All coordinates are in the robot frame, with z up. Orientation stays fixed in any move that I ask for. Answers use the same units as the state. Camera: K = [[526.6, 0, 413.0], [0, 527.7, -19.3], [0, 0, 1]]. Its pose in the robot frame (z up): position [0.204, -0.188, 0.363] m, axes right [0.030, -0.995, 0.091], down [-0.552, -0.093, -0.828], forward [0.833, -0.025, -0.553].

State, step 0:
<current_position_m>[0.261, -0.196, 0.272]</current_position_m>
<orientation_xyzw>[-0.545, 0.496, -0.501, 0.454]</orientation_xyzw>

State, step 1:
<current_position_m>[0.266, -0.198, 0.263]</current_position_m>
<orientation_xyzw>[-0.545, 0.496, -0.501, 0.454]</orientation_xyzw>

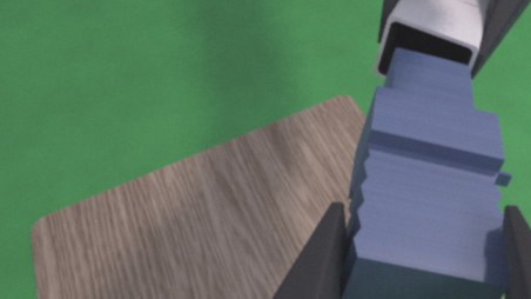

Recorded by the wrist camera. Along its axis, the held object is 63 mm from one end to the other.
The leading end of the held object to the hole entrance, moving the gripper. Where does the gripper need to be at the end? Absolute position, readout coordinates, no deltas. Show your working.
Now at [0.266, -0.198, 0.263]
Move by [0.003, 0.001, 0.003]
x: 0.266 + 0.003 = 0.269
y: -0.198 + 0.001 = -0.197
z: 0.263 + 0.003 = 0.266
Answer: [0.269, -0.197, 0.266]
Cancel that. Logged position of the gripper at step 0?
[0.261, -0.196, 0.272]
